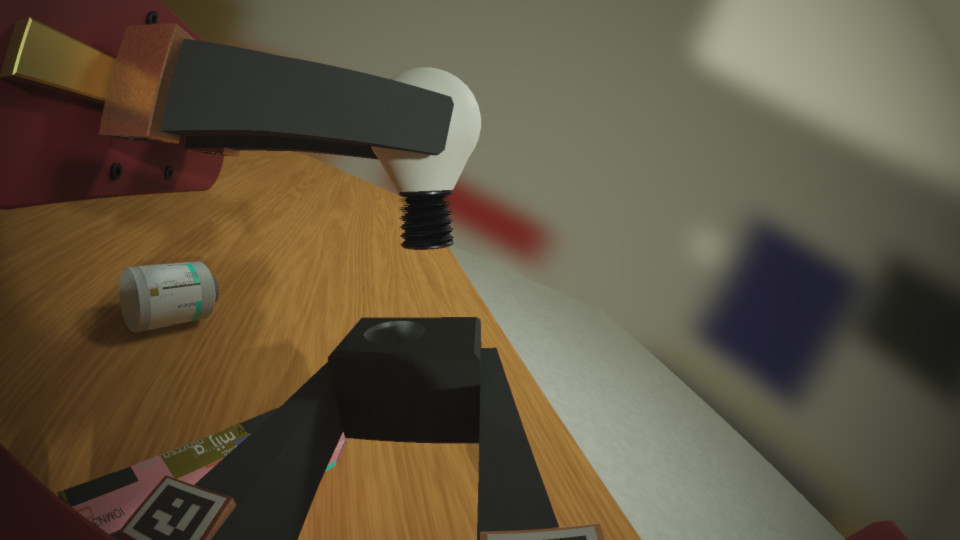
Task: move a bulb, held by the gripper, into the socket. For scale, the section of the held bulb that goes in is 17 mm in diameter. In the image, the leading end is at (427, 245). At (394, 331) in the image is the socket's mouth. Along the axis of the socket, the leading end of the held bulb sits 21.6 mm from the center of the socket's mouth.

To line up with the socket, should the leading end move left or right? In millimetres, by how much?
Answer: Left, 11.5 mm
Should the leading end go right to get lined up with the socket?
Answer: No
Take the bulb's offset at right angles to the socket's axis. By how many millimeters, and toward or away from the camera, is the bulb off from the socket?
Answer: 15.2 mm away from the camera.
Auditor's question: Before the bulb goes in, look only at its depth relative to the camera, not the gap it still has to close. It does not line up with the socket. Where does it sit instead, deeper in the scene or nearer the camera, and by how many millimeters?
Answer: Deeper in the scene, 15.2 mm
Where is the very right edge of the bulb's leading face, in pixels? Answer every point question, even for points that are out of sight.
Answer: (451, 244)
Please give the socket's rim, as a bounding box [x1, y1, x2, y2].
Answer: [364, 321, 425, 344]
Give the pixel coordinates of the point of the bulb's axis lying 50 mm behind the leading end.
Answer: (423, 85)
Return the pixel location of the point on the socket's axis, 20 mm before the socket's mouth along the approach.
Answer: (388, 262)
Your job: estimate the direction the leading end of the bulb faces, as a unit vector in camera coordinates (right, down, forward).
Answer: [0.02, 0.97, 0.23]
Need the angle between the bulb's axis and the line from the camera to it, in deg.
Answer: 81 degrees
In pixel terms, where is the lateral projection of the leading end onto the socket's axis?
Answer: (388, 257)
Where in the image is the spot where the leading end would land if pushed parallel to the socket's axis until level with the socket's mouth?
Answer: (431, 311)
